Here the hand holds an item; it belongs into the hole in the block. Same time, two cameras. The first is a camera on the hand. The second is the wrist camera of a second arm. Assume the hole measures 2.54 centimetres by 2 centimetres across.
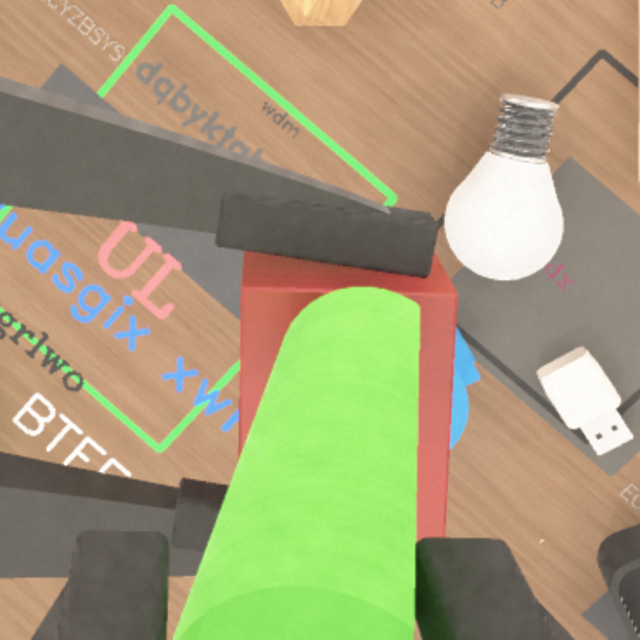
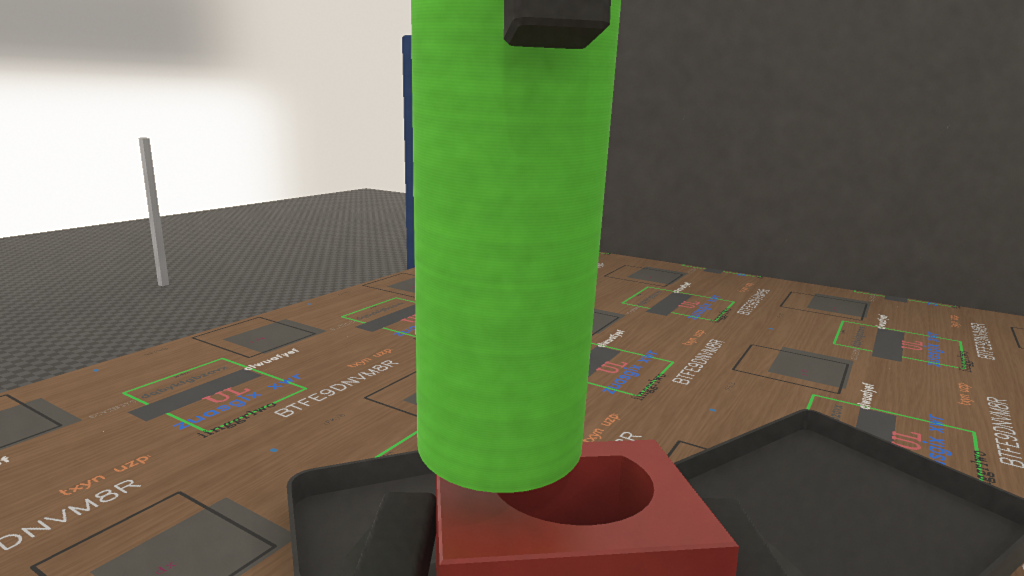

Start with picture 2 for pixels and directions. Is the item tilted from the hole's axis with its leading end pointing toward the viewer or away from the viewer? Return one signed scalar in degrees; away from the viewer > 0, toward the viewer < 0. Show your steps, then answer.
If it were straight, the item would be seen about 65° from end-on
It's seen about 57° from end-on
Its back end leans 65 - 57 = 8° toward the viewer, so its leading end points away from the viewer
Answer: +8
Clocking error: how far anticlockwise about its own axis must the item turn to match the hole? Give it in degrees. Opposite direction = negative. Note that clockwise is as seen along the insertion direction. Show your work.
Across its leading end, its midline runs from (417, 443) to (579, 437)
Matched to the hole, that would run from (417, 443) to (579, 437)
So it's rolled about 0°
Answer: 0
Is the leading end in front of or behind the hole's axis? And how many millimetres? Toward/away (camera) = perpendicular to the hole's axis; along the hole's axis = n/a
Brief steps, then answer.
Picture 2: leading end at (500, 440), hole at (572, 479)
Picture 1: leading end at (365, 370), hole at (362, 425)
Let g be the gap along the axis, d the offset away from picture 2's camera, and s the offset to the right in picture 2
s ≈ -11.3 mm
In picture 2 it looks 4.9 mm out along the axis: 0.88 g + 0.48 d + 0.03 s = 4.9
In picture 1 it looks 2.0 mm across the axis (right is positive): 0.92 d - 0.39 s = 2.0
Solving: g = 7.4 mm, d = -2.6 mm
Answer: 2.6 mm in front
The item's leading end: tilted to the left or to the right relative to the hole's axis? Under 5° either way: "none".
none
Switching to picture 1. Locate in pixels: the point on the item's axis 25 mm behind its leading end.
(355, 444)
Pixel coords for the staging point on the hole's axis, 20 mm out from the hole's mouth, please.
(374, 488)
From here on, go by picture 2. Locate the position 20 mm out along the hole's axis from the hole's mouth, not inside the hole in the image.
(577, 358)
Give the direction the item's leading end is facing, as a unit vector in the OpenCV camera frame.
[-0.04, 0.94, 0.34]
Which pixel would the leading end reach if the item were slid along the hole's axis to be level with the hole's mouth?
(499, 484)
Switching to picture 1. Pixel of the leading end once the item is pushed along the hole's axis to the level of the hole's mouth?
(361, 352)
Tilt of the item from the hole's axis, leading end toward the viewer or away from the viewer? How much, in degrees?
2° away
